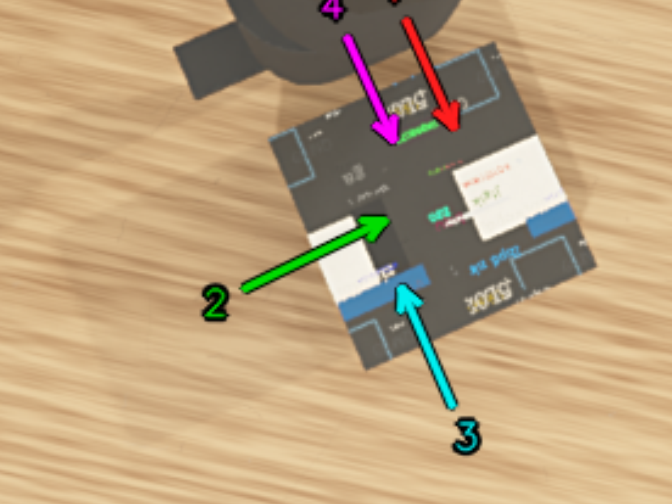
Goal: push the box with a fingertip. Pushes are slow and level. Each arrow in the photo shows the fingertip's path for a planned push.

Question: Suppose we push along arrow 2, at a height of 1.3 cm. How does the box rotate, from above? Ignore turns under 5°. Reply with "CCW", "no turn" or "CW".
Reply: no turn
